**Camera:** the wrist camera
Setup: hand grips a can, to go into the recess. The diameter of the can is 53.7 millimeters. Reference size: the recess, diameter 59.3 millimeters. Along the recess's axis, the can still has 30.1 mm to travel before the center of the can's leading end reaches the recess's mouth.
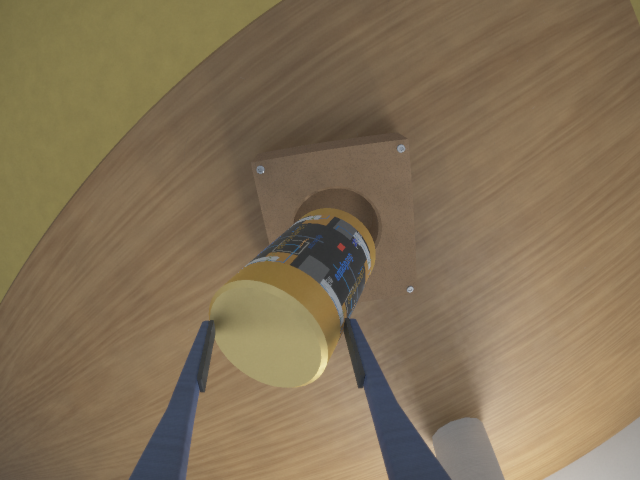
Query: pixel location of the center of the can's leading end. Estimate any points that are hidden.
(332, 249)
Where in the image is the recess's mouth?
(336, 230)
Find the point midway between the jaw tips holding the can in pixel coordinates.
(279, 326)
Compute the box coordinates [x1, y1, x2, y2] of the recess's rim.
[292, 189, 379, 268]
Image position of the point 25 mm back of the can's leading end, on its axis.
(318, 267)
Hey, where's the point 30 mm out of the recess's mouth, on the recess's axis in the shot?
(338, 250)
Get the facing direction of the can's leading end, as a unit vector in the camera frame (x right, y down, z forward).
[0.32, -0.38, 0.87]
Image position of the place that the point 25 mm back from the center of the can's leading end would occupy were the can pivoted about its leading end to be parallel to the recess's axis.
(334, 270)
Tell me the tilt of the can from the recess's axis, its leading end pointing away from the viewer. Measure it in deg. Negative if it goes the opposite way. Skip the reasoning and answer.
4.0
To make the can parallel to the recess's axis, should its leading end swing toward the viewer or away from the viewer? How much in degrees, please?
4.0 deg toward
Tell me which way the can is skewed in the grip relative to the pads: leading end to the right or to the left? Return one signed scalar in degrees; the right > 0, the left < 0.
25.8
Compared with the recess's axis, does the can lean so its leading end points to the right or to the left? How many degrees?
19.8 deg right
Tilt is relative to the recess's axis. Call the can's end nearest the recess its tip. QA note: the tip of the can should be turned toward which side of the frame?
Left
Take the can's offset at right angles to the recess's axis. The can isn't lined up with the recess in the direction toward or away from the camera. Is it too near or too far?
Too near
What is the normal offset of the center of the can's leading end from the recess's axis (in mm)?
4
